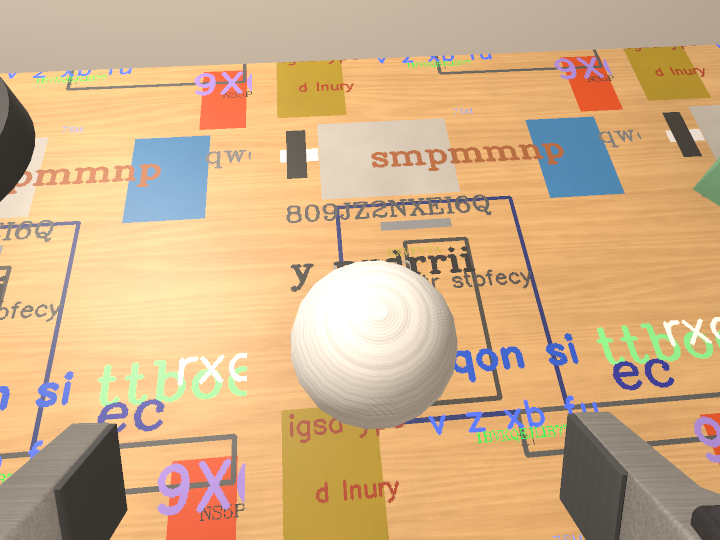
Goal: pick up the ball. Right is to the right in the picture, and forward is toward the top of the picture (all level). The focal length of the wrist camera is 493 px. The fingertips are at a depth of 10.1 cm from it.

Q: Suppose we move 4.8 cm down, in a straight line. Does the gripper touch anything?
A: No

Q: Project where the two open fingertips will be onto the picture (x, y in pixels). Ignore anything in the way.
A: (189, 483) and (499, 475)

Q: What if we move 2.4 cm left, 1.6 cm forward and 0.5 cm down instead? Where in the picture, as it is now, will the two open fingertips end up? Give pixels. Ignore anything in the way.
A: (39, 394) and (436, 386)

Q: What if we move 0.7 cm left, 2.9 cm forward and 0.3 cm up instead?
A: (115, 328) and (514, 322)

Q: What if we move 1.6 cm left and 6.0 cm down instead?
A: (148, 486) and (437, 479)
